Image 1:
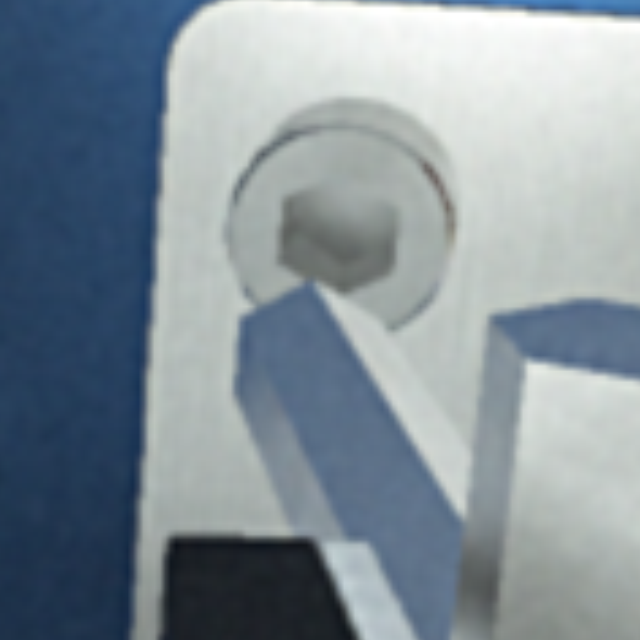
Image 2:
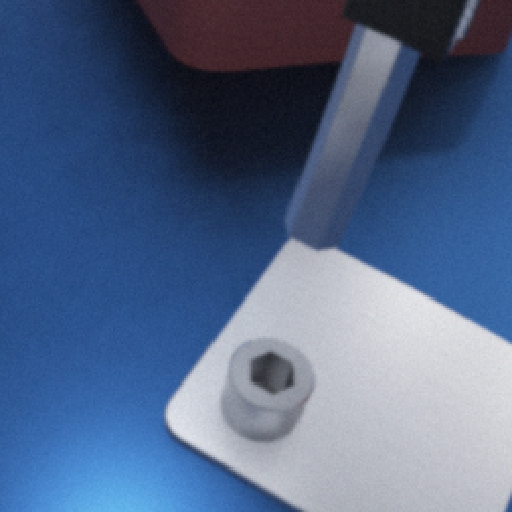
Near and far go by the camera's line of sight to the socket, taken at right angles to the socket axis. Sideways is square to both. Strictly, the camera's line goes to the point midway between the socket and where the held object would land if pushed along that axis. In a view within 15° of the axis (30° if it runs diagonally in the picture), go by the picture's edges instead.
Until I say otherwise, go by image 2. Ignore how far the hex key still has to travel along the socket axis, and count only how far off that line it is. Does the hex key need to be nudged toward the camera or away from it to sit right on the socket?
Toward it
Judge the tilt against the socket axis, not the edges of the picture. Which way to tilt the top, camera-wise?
Toward the camera.
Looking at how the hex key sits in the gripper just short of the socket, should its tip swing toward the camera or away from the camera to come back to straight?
Its tip should swing 15.2° away from the camera.
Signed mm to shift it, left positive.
-1 mm
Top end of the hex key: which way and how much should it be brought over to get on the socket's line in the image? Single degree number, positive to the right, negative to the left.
-5.0°
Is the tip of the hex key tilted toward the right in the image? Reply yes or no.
no
